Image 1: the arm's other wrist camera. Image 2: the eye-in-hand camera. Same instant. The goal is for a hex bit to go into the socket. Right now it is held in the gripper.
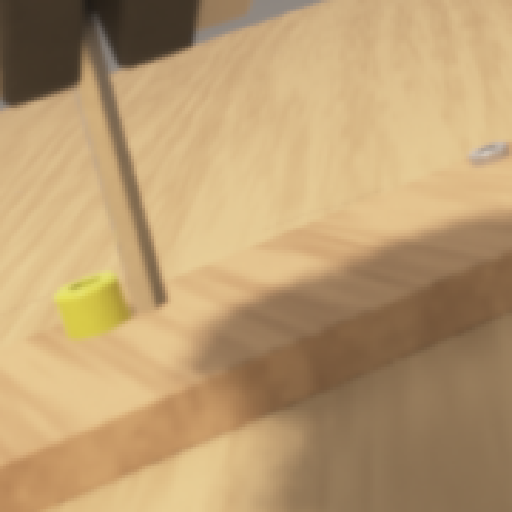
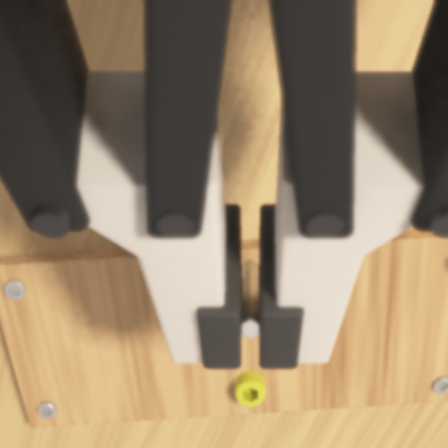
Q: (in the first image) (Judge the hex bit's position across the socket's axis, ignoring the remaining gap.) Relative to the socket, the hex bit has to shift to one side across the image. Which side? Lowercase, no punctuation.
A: left
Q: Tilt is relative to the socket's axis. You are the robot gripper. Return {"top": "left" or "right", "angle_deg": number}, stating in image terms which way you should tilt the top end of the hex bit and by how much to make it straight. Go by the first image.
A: {"top": "left", "angle_deg": 4}
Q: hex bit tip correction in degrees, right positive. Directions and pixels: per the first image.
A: 4
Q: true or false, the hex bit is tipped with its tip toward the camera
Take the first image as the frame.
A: false
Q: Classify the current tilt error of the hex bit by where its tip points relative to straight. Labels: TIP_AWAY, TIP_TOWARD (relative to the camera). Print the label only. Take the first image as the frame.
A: TIP_AWAY
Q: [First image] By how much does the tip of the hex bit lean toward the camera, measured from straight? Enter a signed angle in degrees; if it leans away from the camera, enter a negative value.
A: -12°
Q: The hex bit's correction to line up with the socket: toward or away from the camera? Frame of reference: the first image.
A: Away
